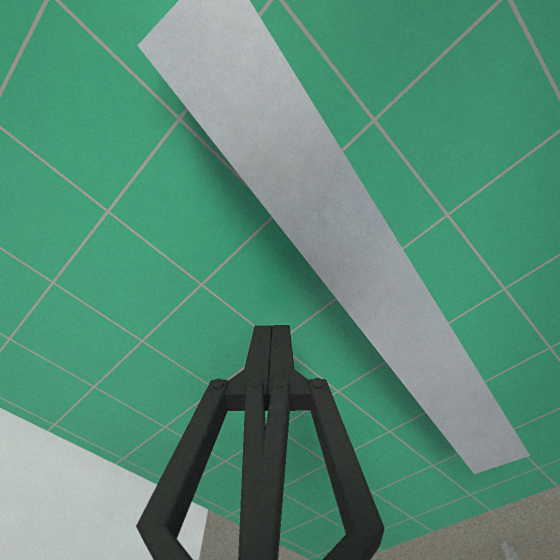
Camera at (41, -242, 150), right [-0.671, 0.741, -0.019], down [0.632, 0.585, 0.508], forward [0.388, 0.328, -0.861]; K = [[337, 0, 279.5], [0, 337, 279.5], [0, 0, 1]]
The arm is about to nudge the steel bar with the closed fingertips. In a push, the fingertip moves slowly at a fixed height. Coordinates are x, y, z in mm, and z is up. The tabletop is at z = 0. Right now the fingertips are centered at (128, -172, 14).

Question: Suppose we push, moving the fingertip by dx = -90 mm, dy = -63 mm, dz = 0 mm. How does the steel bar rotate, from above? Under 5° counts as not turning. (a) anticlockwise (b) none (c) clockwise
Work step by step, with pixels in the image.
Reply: The push goes from (272, 332) to (308, 90).
In the image, it goes mostly up.
The center of mass is at (390, 301).
The push's line passes left of the center of mass.
Pushing up, left of the center of mass, turns it clockwise.
Answer: c
